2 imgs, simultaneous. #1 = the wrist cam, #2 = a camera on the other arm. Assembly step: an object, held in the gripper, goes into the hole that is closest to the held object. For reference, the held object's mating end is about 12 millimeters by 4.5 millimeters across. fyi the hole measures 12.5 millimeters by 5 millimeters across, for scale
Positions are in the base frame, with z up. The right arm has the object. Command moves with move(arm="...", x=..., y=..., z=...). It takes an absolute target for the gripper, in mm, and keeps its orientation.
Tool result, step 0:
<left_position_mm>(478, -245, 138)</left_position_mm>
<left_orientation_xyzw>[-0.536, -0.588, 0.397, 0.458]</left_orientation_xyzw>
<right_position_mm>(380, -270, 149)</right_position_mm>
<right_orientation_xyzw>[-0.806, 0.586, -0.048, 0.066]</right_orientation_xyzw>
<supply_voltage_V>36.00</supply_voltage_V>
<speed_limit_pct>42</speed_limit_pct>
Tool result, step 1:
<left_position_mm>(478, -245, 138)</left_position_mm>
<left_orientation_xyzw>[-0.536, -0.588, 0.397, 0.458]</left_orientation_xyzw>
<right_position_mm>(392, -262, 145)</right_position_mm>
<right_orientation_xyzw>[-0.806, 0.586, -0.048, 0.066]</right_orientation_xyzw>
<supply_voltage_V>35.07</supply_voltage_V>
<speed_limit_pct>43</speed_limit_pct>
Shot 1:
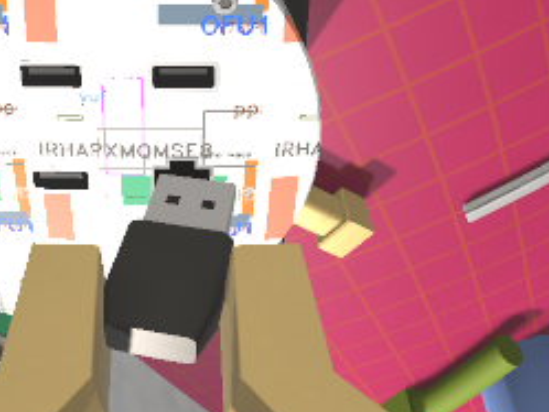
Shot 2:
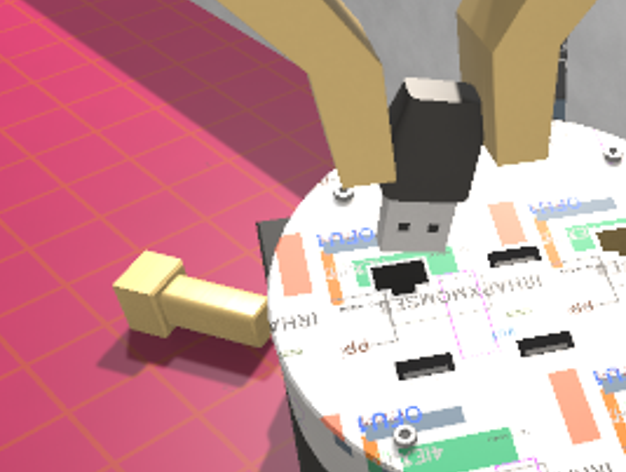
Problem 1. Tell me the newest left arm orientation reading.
[-0.536, -0.588, 0.397, 0.458]
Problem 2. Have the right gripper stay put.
move(arm="right", x=392, y=-262, z=145)
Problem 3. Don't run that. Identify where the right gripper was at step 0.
(380, -270, 149)
